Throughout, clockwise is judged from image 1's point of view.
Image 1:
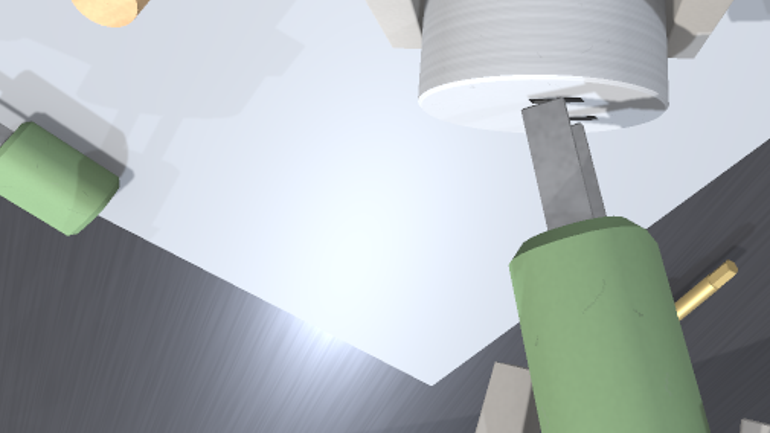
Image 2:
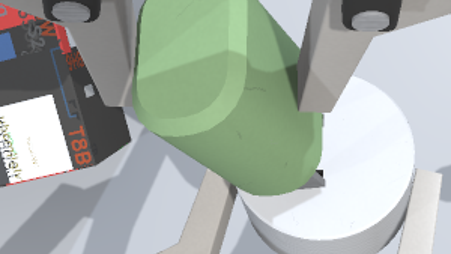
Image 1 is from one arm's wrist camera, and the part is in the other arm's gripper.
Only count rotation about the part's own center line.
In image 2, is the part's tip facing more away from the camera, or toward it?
away
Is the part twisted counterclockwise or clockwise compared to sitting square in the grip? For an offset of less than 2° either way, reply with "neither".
neither
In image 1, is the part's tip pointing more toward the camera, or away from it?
away
